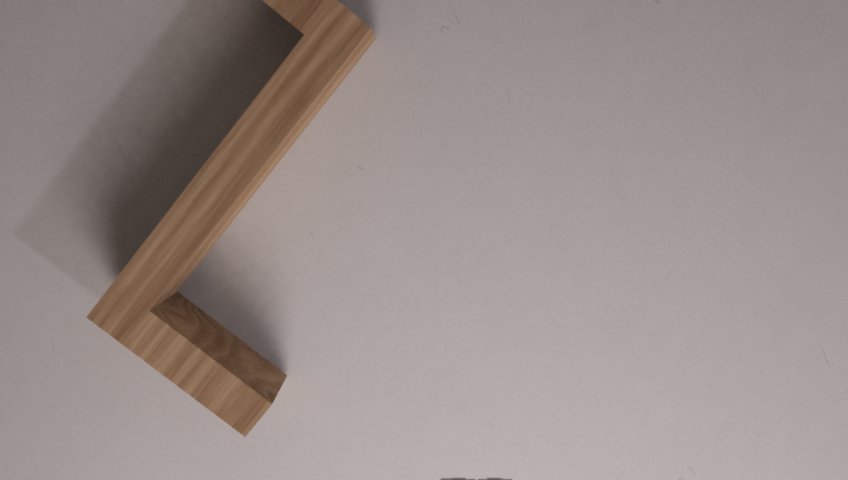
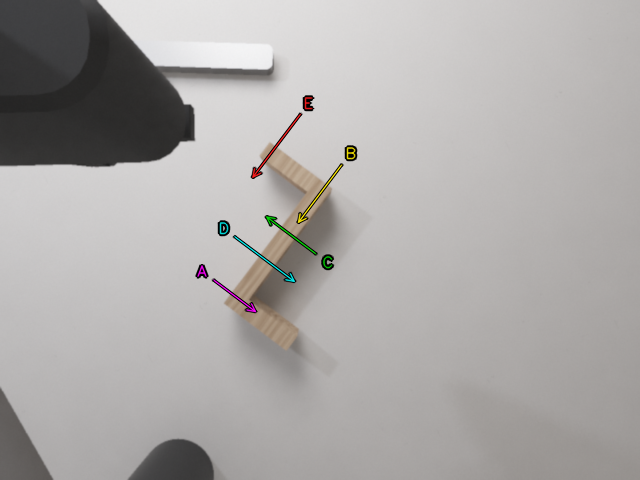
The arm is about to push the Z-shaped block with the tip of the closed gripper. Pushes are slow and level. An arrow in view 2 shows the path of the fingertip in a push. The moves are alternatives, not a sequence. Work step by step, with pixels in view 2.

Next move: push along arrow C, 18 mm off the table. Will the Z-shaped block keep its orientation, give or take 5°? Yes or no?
Center of mass: (279, 245)
Path: (315, 253) to (266, 217)
Looking along the push, its line passes 14 mm right of the center of mass.
Pushing on the right turns it counterclockwise.
Answer: No

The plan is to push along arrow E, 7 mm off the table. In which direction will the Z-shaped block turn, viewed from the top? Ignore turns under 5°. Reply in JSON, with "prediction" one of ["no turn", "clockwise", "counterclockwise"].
Center of mass: (279, 245)
Path: (300, 114) to (252, 177)
Looking along the push, its line passes 59 mm right of the center of mass.
Pushing on the right turns it counterclockwise.
Answer: {"prediction": "counterclockwise"}
